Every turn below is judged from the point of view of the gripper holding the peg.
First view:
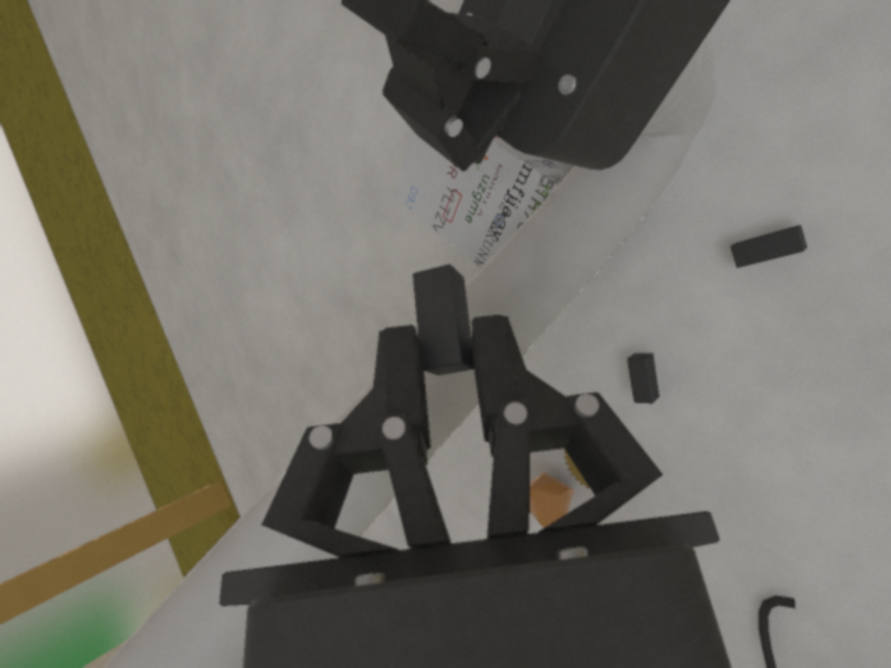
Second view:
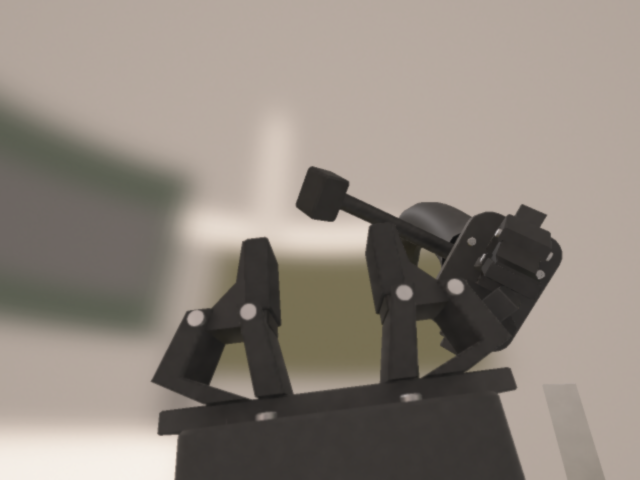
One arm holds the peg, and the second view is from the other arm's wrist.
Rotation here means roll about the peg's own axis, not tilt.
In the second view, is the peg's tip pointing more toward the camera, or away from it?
Toward
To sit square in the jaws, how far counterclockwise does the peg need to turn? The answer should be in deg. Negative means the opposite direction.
-20
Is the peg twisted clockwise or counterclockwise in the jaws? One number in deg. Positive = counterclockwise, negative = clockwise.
20
